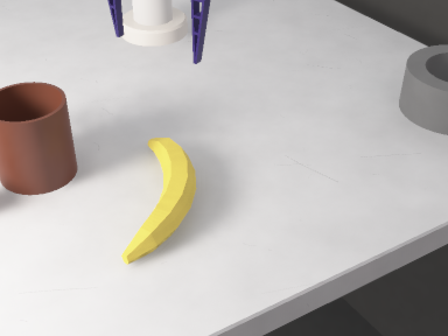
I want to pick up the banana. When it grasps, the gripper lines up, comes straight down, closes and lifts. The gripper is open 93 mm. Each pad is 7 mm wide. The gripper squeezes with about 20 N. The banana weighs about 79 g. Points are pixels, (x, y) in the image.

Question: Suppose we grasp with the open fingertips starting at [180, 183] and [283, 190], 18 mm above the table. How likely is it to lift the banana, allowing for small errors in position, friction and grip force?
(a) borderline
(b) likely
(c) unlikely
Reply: c
